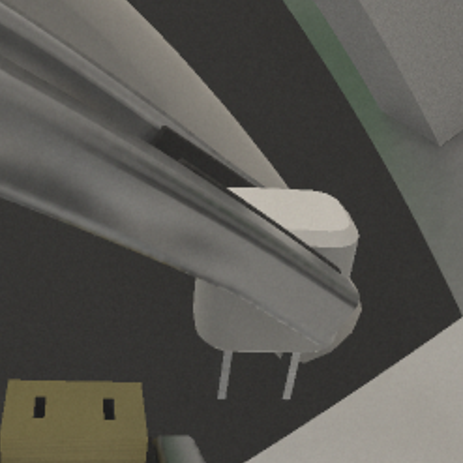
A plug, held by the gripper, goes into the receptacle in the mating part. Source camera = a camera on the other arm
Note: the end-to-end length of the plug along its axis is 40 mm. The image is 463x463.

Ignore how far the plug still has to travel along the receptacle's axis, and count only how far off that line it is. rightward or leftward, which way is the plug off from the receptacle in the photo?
rightward
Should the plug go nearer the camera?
Yes
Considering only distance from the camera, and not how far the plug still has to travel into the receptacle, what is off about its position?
It is too far from the camera
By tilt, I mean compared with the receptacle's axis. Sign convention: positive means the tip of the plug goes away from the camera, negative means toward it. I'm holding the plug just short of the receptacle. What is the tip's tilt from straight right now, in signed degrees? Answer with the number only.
9
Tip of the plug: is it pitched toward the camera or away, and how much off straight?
Away, 9°
